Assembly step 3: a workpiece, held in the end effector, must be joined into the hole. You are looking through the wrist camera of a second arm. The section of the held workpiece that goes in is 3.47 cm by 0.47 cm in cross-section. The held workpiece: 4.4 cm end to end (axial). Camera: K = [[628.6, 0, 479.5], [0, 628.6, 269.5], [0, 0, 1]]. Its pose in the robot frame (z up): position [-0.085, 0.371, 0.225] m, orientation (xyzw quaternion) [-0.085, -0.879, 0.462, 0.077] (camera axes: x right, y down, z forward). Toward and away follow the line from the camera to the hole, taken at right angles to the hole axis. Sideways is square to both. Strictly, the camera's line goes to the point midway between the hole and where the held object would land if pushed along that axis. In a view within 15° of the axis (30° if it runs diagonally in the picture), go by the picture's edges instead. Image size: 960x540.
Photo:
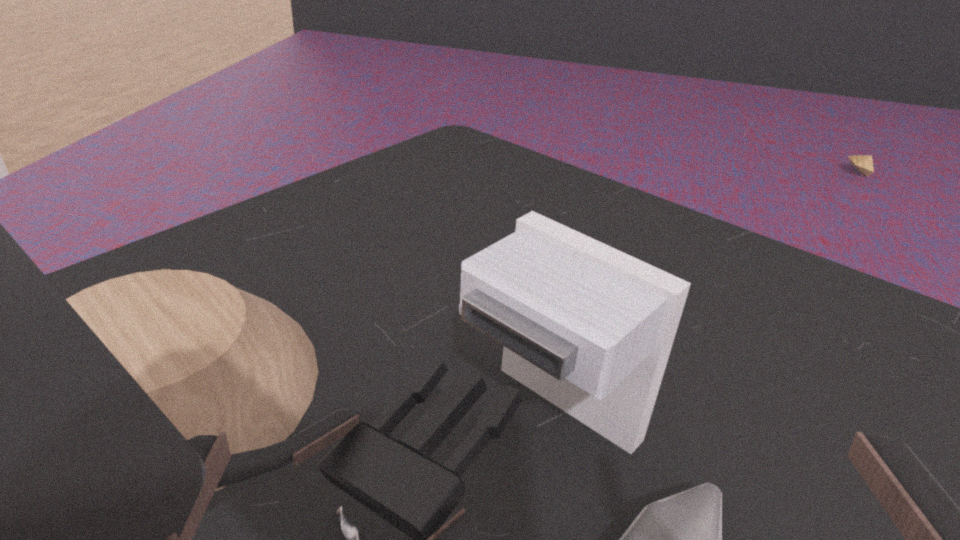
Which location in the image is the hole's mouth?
(508, 338)
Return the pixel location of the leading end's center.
(476, 377)
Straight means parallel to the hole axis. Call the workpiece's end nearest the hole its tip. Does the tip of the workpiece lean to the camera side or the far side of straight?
It leans to the camera side, by 9.9°.
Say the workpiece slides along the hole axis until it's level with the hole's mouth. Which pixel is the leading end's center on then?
(518, 346)
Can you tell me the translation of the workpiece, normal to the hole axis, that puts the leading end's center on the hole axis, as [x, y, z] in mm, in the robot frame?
[2.2, -3.0, 1.0]
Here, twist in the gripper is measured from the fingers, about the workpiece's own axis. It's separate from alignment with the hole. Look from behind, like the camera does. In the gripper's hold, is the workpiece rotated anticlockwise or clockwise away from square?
It's rotated anticlockwise by 17.3 degrees.
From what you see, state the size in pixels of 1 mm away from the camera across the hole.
2.1
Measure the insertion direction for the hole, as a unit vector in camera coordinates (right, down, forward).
[0.67, -0.39, 0.64]
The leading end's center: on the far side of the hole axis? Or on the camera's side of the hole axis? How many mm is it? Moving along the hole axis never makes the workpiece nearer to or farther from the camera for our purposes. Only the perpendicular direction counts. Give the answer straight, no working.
1.2 mm to the camera's side
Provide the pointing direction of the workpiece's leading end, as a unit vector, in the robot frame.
[-0.75, -0.62, 0.25]
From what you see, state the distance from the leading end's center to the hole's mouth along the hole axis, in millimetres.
18.2
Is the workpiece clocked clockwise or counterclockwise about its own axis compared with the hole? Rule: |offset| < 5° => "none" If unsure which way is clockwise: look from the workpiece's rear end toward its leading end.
Counterclockwise
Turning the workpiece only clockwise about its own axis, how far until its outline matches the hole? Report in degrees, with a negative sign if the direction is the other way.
15.1
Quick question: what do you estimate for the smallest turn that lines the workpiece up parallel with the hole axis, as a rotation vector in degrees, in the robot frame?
[8, -12, -4]
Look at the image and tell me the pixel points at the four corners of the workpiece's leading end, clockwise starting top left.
(434, 356), (518, 389), (523, 401), (440, 367)
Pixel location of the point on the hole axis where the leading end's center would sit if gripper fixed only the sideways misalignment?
(467, 368)
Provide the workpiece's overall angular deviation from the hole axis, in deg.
15.0
